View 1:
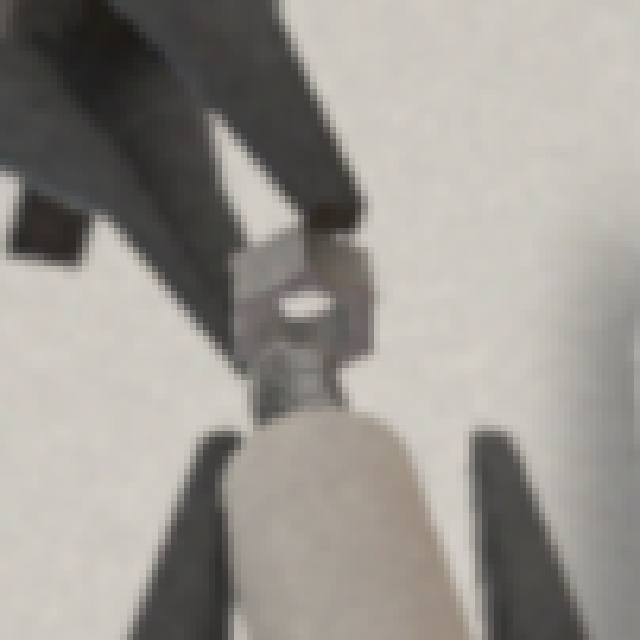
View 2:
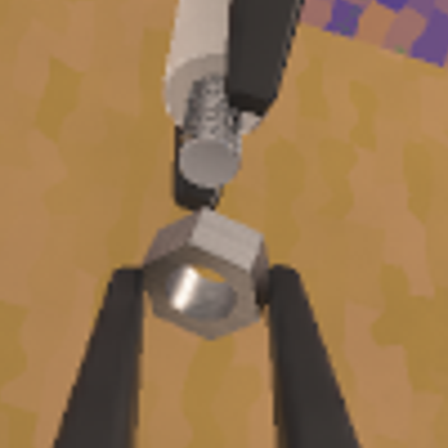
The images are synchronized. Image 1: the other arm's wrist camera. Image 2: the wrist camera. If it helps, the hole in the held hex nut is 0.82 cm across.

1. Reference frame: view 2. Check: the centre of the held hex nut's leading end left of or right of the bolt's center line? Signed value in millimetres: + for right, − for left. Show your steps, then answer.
Leading end at (215, 255), bolt at (208, 164)
Gap along the axis ≈ 12.9 mm
Pushed straight on, it lands at (222, 188)
Its miss has a component of 15.9 px right
Scale that way ≈ 8.0 px/mm
Offset = 15.9 / 8.0 = 2.0 mm
Final answer: 2.0

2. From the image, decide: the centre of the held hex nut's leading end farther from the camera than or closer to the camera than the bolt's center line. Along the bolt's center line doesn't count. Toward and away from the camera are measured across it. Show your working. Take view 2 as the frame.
View 2: leading end at (215, 255), bolt at (208, 164)
View 1: leading end at (306, 329), bolt at (291, 379)
Let g be the gap along the axis, d the offset away from view 2's camera, and s the offset to the right in view 2
s ≈ 2.0 mm
In view 2 it looks 10.6 mm out along the axis: 0.59 g + 0.8 d - 0.01 s = 10.6
In view 1 it looks 4.2 mm out along the axis: 0.54 g - 0.37 d - 0.75 s = 4.2
Solving: g = 13.1 mm, d = 3.6 mm
Final answer: Farther

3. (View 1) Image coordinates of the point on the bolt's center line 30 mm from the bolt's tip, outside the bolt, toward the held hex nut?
(252, 222)

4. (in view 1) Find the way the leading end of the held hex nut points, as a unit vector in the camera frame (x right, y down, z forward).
[0.11, 0.71, -0.70]

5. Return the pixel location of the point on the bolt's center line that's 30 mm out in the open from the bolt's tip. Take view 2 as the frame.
(188, 335)

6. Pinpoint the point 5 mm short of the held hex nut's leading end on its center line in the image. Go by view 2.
(204, 283)

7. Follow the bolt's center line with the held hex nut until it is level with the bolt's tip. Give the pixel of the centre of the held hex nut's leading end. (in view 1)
(327, 404)

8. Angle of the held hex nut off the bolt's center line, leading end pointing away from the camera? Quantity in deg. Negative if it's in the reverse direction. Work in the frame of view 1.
9

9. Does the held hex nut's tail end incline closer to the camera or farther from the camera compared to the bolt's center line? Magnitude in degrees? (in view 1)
Closer, 9°
